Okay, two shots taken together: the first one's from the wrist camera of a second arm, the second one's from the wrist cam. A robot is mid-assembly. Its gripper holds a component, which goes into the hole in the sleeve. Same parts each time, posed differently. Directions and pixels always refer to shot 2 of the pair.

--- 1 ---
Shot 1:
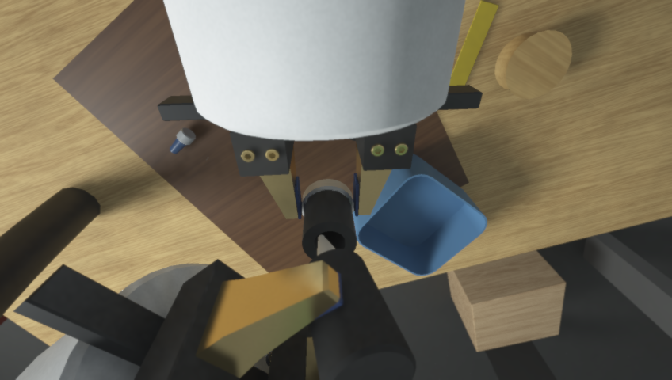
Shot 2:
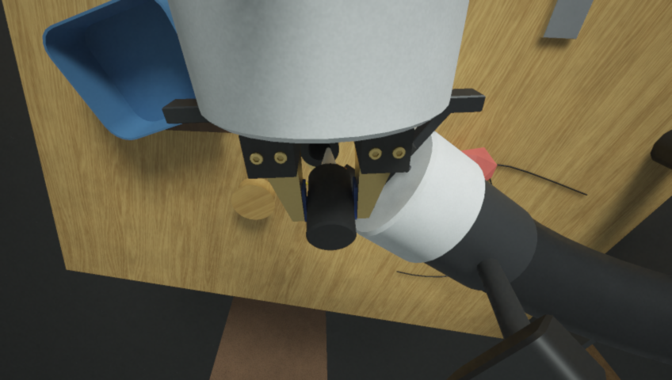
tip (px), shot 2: (328, 149)
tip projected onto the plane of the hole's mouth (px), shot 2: (328, 149)
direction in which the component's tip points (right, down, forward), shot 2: [-0.04, -0.73, 0.69]

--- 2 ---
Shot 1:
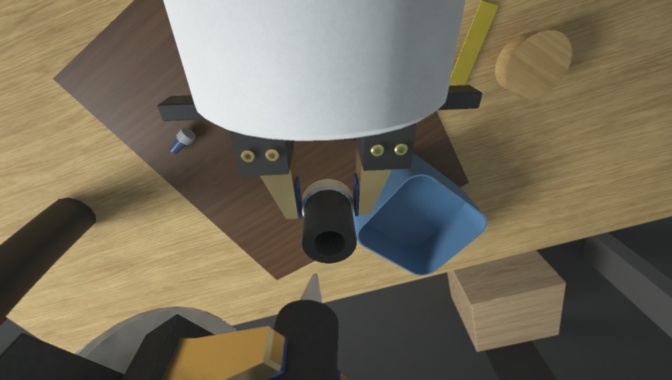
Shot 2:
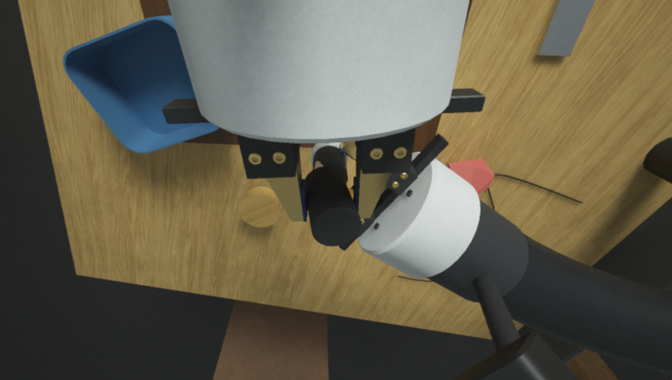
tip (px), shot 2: (317, 163)
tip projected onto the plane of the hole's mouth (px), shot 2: (317, 159)
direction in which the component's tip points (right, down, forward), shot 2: [-0.19, -0.54, 0.82]

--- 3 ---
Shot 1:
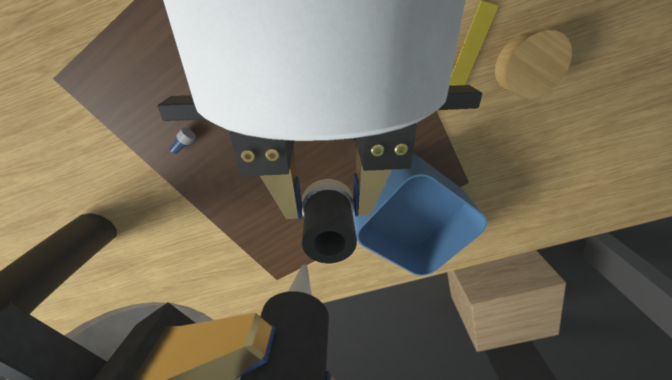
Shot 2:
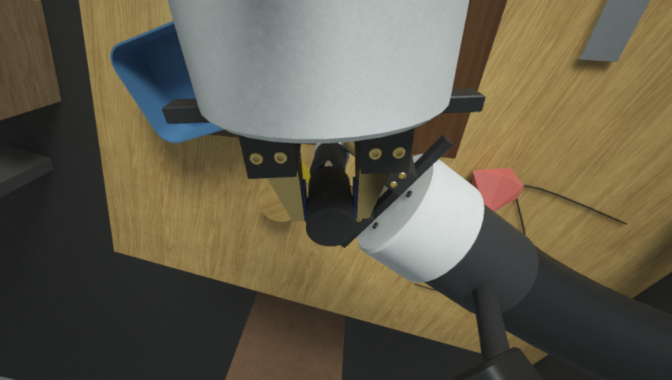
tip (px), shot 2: (328, 162)
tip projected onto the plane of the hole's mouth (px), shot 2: (329, 157)
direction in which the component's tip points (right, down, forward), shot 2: [-0.04, -0.55, 0.83]

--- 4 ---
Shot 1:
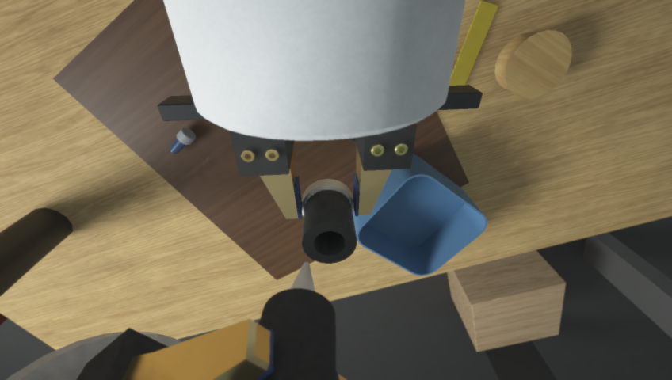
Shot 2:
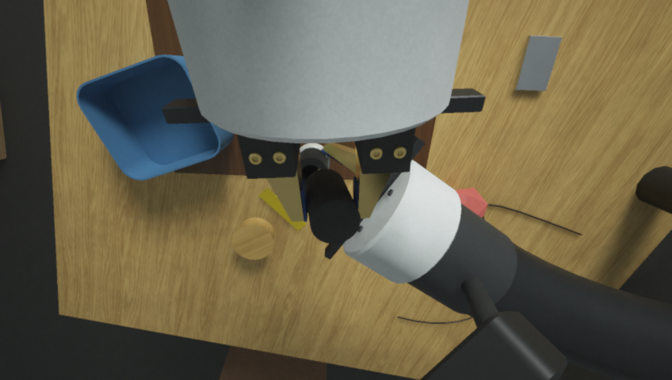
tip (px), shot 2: (319, 170)
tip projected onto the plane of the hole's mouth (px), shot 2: (319, 164)
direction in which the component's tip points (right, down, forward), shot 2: [-0.17, -0.43, 0.89]

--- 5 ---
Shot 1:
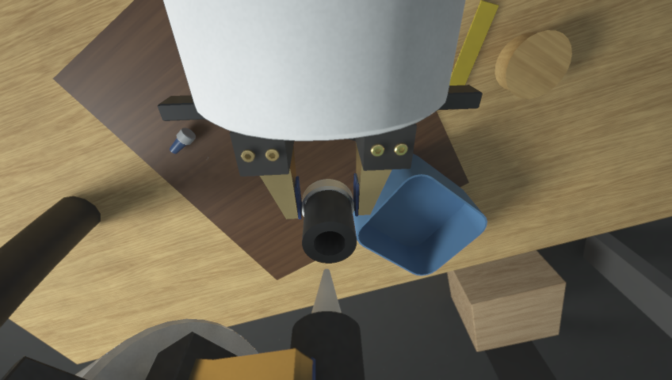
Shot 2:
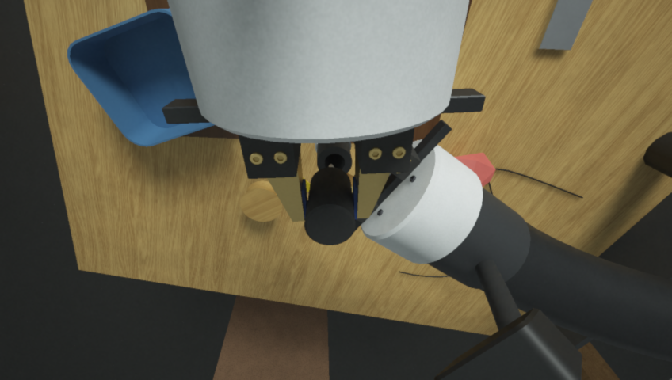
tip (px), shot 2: (331, 166)
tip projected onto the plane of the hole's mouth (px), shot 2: (330, 157)
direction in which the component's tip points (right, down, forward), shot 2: [-0.01, -0.50, 0.87]

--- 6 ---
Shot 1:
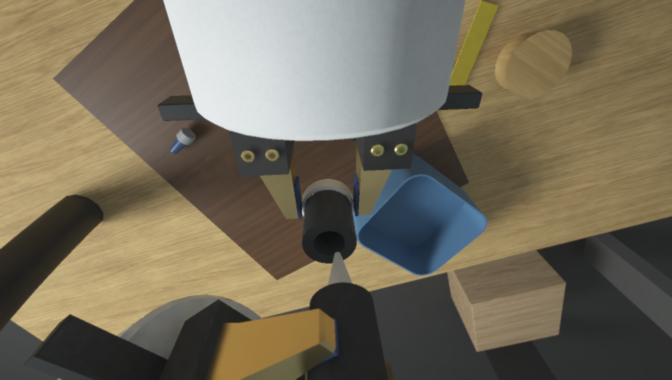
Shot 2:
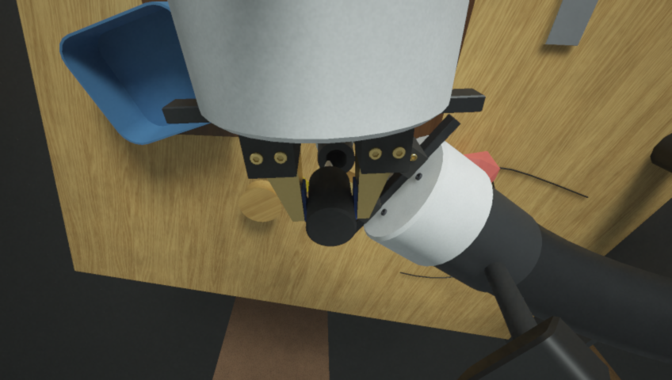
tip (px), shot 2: (328, 162)
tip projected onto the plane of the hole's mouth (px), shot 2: (328, 160)
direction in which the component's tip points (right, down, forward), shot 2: [-0.04, -0.55, 0.83]
